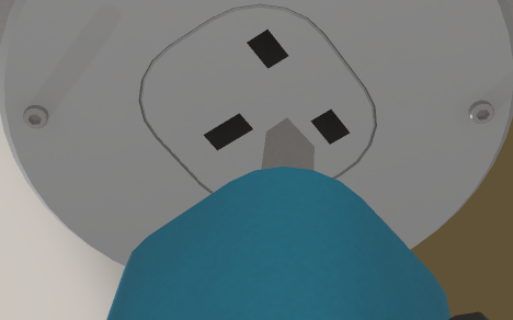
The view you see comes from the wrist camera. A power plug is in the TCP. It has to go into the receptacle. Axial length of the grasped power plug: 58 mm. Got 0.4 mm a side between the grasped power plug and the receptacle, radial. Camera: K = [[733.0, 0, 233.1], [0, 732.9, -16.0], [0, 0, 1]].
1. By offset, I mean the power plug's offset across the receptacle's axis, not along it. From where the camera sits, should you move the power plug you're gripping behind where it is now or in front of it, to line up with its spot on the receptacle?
Behind

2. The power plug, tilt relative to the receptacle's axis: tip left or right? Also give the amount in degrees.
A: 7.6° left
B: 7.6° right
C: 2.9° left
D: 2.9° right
B

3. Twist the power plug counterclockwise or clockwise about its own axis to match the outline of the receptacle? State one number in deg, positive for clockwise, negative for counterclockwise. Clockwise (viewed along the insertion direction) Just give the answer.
6.2

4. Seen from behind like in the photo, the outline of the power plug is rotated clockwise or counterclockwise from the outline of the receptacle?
counterclockwise

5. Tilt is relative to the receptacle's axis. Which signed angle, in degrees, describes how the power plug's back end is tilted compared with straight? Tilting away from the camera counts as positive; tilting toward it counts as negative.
-4.3°

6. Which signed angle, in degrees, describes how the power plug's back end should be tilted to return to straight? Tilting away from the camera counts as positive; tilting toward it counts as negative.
+4.3°

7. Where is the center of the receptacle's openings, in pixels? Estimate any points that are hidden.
[259, 113]

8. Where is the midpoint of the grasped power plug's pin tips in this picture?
[289, 216]

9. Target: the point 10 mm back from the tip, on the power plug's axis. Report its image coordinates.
[285, 262]

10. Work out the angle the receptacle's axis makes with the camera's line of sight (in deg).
35.4°

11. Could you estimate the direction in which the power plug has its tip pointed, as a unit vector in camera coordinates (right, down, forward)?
[0.12, -0.37, 0.92]

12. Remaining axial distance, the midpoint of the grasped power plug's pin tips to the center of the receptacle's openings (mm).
30.9 mm

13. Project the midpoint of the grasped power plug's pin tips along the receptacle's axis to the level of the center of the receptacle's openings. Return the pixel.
[274, 103]
